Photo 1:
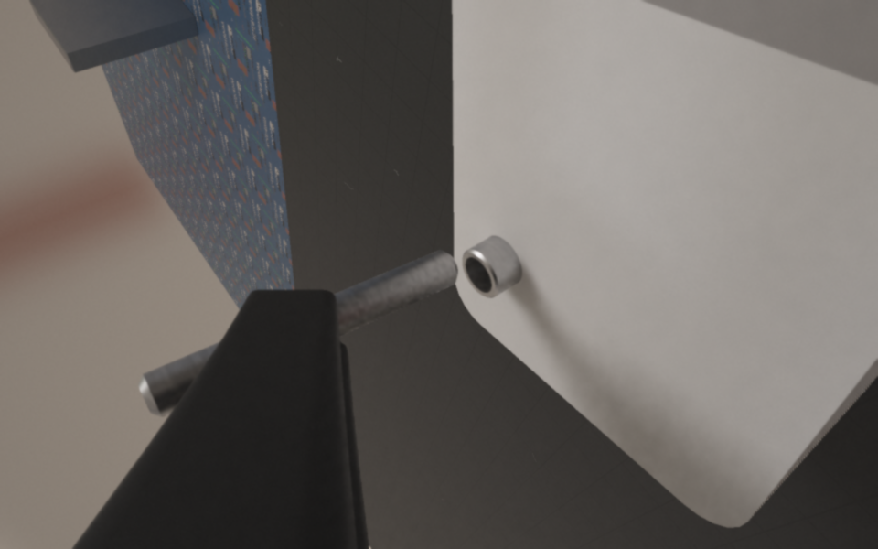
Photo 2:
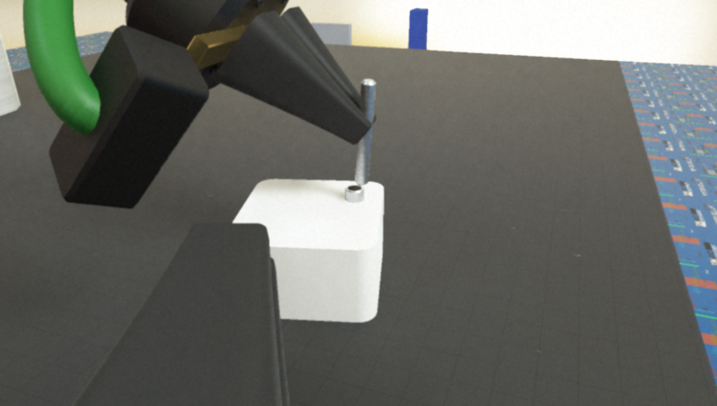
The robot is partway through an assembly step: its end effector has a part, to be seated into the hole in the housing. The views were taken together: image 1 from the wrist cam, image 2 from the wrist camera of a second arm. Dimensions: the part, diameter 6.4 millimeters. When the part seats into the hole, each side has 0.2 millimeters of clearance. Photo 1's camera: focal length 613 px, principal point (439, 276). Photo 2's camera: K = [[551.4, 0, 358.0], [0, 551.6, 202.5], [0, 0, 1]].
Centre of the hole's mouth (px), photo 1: (478, 275)
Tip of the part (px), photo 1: (450, 265)
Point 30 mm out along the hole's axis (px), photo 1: (326, 367)
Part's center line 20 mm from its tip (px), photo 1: (345, 311)
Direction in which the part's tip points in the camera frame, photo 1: [0.82, -0.36, 0.44]
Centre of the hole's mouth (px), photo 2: (354, 188)
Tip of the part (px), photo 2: (361, 183)
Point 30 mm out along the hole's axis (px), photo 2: (354, 127)
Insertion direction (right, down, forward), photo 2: [0.01, 0.91, 0.43]
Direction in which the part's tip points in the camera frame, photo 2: [-0.06, 0.87, 0.49]
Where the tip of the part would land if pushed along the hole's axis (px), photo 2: (361, 189)
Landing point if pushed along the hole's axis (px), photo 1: (465, 257)
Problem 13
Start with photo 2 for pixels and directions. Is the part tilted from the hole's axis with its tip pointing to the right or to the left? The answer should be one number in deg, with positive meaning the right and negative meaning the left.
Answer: -4
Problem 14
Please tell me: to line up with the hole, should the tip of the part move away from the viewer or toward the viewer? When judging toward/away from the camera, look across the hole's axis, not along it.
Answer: Away
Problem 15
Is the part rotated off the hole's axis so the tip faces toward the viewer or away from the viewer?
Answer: Away
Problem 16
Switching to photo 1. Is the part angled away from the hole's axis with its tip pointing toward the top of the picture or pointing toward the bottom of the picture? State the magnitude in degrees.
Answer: Down, 6°
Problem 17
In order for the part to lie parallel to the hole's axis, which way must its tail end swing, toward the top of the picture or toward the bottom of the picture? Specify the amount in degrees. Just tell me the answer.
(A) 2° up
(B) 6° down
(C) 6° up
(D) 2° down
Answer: B
